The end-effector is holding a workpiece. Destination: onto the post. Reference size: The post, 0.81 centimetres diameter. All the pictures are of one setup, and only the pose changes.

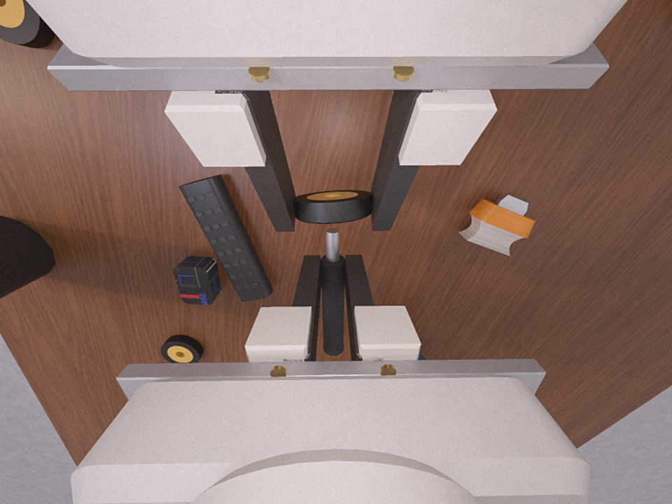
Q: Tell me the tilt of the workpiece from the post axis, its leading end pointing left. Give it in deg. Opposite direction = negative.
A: -4

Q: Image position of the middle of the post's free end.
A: (332, 230)

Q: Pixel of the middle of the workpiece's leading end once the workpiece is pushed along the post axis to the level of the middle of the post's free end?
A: (333, 231)

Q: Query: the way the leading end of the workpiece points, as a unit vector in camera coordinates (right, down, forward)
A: [0.06, 0.93, 0.37]

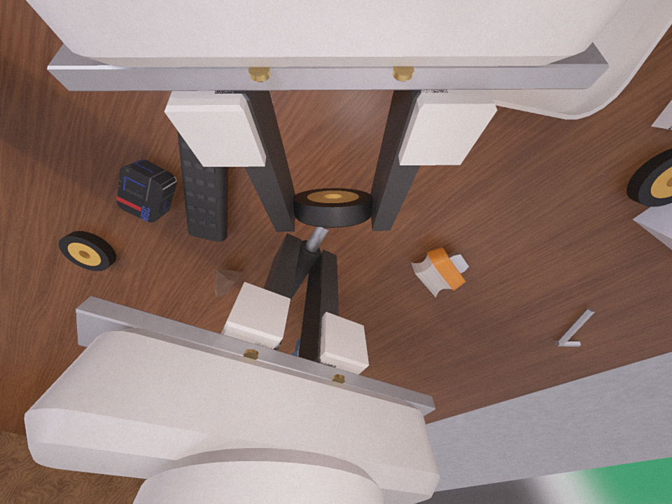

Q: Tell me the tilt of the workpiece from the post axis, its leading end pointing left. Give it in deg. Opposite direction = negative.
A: -31

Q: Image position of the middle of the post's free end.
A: (324, 225)

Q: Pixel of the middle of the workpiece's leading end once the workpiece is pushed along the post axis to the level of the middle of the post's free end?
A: (323, 229)

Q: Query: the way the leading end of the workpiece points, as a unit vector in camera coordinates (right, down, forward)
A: [0.01, 0.89, 0.45]
